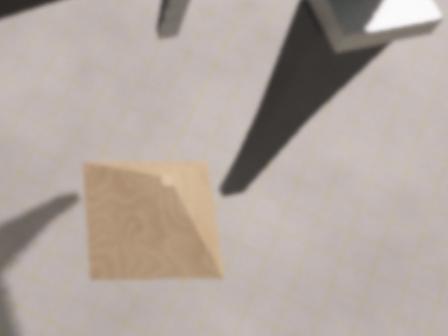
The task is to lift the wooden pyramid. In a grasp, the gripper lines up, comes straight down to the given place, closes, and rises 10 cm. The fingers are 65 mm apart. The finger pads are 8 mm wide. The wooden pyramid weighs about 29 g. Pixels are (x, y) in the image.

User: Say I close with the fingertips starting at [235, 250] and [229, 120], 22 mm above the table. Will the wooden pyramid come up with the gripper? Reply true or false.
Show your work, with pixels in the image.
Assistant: Way in: clear.
Between the pads: nothing. They close 13 mm to the side of it.
Answer: false
